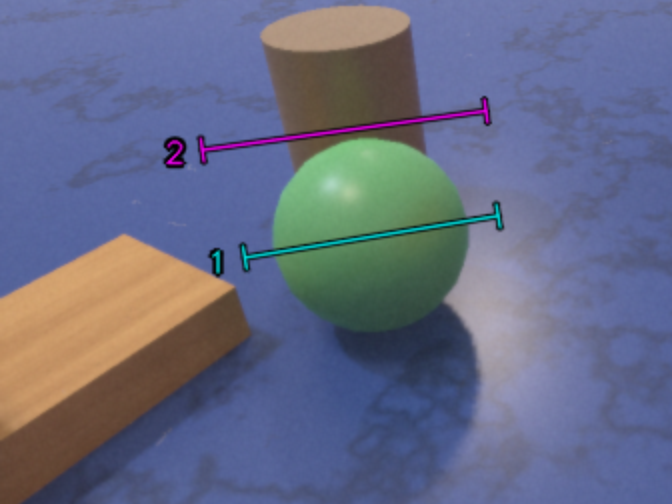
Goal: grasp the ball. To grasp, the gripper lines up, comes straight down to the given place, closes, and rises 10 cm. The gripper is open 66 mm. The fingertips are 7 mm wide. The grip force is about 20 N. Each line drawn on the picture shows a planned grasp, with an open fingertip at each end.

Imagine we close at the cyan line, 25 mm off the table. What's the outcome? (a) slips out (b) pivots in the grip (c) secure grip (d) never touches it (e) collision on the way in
c
